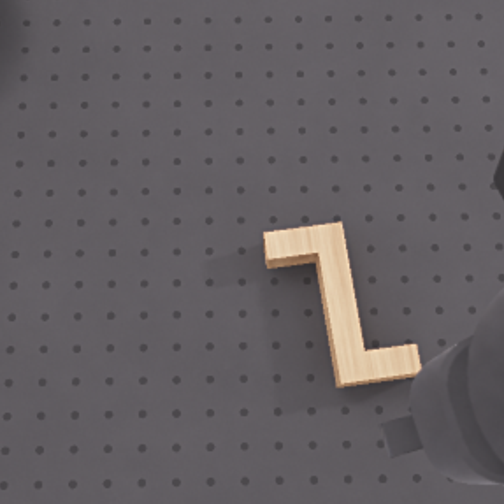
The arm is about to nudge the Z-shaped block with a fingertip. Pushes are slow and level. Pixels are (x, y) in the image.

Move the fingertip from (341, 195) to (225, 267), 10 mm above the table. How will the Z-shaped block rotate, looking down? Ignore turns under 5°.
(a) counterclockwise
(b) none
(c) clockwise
a
